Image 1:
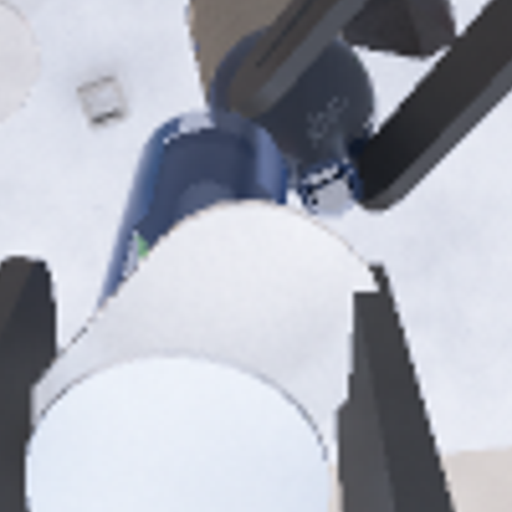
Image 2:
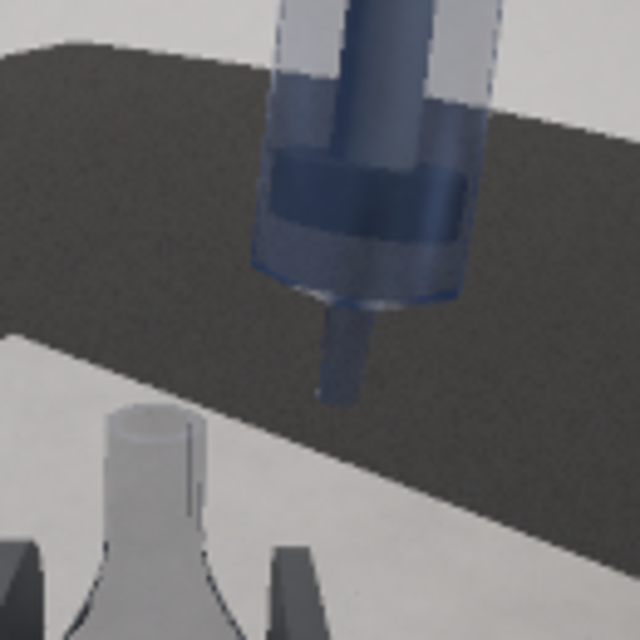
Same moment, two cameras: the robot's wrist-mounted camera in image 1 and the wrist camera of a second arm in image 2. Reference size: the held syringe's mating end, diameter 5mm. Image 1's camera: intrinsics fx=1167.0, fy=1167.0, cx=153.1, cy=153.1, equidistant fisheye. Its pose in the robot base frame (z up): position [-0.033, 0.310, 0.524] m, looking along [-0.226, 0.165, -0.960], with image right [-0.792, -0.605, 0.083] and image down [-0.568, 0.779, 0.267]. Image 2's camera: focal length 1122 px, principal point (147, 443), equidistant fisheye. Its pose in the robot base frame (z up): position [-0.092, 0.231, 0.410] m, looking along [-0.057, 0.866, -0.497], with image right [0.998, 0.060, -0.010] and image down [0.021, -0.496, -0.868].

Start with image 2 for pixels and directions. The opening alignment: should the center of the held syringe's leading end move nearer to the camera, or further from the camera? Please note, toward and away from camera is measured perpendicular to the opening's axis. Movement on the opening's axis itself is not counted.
Nearer
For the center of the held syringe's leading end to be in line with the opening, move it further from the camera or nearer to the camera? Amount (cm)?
Nearer, 0.66 cm
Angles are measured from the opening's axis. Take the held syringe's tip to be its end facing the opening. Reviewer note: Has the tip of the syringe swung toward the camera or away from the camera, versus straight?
The tip has swung 4° toward the camera.
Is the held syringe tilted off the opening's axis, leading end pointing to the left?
Yes
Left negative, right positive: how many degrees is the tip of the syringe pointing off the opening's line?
-5°
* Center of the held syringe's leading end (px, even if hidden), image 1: (213, 150)
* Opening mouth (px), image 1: (330, 189)
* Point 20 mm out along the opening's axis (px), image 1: (354, 241)
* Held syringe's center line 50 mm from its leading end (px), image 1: (197, 298)
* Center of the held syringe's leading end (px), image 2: (337, 400)
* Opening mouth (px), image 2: (154, 422)
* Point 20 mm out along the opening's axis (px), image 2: (154, 221)
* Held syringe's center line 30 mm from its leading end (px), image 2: (378, 107)
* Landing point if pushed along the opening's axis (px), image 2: (336, 403)
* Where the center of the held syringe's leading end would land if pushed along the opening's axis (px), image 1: (213, 150)
